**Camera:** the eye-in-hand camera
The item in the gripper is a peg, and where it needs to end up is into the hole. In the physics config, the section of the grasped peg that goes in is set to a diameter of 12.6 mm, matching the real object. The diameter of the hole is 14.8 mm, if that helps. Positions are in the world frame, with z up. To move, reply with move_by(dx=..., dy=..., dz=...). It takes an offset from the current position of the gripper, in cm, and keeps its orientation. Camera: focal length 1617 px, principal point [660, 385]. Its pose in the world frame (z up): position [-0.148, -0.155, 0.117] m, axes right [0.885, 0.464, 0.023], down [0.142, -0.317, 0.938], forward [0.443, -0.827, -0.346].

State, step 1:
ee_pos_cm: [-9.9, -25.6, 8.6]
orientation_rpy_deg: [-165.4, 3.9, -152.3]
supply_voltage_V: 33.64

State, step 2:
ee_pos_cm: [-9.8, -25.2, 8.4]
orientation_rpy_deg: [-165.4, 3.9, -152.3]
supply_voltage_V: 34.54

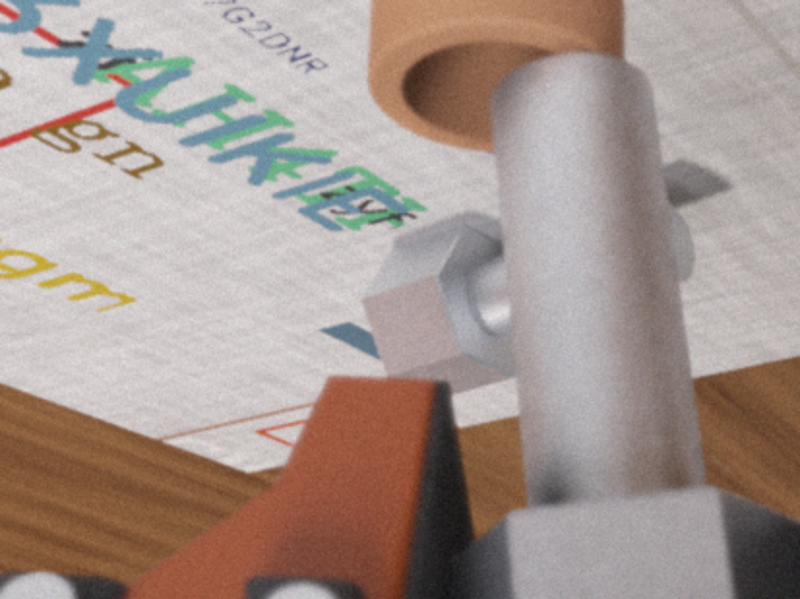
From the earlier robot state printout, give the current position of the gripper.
[-9.8, -25.2, 8.4]
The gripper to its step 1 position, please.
move_by(dx=-0.1, dy=-0.4, dz=0.2)
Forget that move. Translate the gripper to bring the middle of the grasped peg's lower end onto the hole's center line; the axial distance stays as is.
move_by(dx=-0.5, dy=-0.3, dz=0.0)
